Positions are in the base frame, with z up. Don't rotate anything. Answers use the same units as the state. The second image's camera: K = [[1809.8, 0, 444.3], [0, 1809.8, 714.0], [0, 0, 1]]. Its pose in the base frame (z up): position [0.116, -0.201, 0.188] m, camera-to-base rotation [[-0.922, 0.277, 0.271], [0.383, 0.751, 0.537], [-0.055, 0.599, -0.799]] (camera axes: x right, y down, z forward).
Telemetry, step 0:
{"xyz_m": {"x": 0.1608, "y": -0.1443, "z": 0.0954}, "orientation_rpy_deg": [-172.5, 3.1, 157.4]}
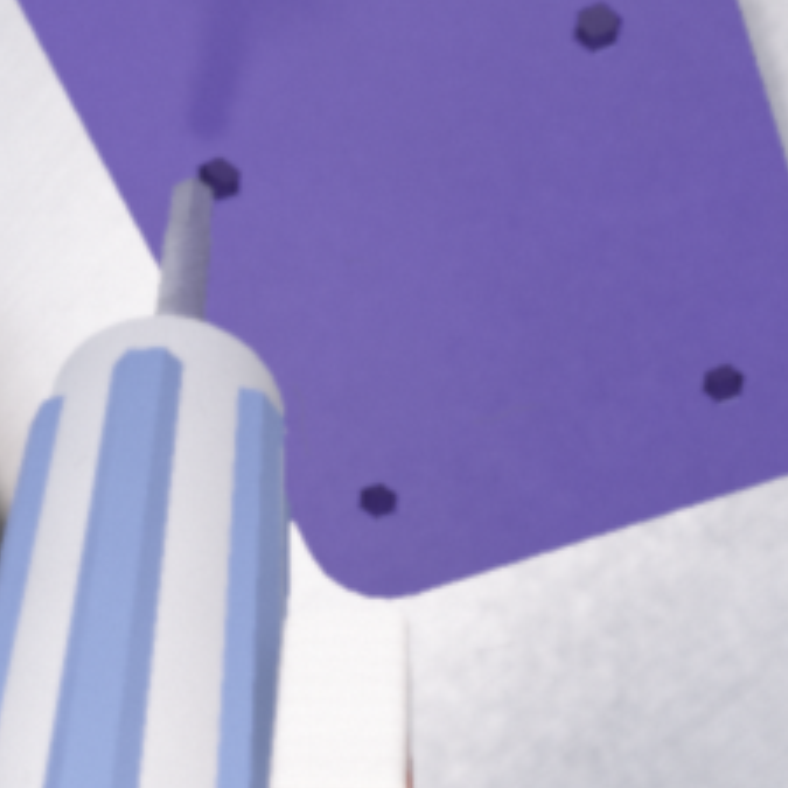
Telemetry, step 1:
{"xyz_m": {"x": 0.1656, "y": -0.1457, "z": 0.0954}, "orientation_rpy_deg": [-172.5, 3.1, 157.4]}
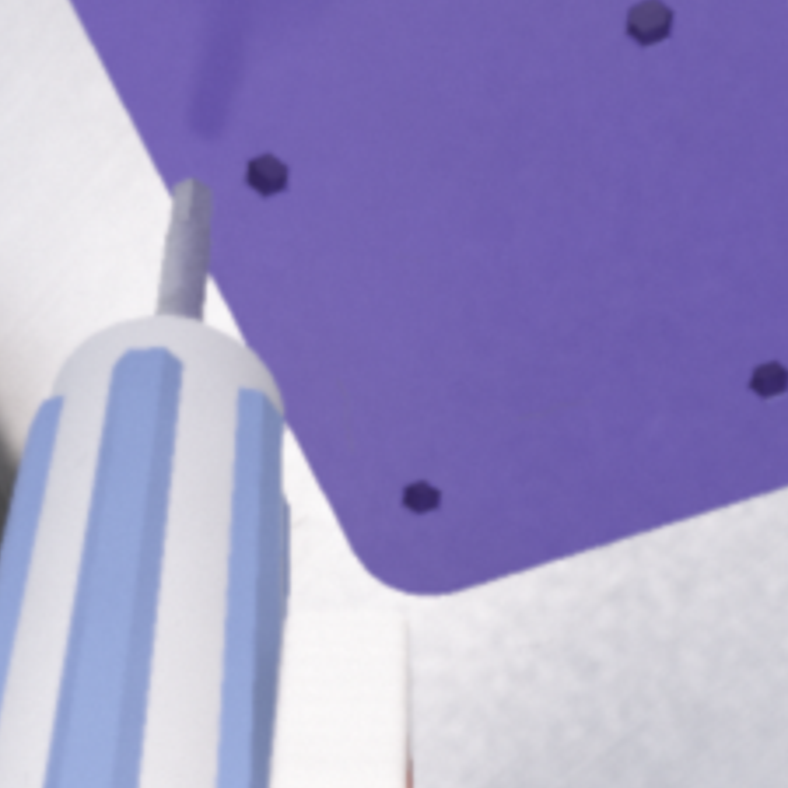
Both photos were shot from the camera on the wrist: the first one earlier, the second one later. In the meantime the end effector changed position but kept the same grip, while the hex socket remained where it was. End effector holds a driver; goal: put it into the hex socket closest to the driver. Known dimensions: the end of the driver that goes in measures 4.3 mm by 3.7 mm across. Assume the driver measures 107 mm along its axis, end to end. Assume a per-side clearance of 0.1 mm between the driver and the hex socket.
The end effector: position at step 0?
{"x": 0.1608, "y": -0.1443, "z": 0.0954}
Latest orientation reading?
[-172.5, 3.1, 157.4]
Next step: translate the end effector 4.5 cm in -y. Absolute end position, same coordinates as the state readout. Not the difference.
{"x": 0.1656, "y": -0.1907, "z": 0.0954}
